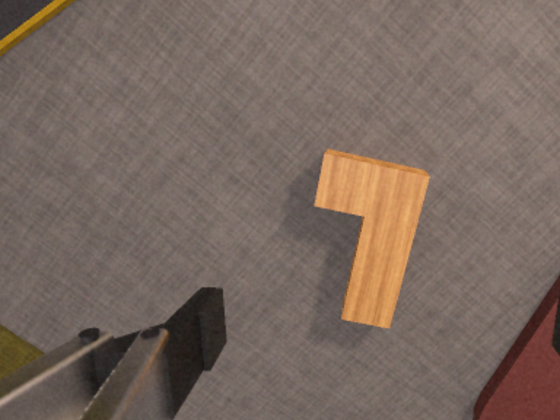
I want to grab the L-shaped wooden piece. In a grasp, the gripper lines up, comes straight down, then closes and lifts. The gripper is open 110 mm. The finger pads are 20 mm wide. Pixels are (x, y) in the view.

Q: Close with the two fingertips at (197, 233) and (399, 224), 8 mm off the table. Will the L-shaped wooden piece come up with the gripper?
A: No.
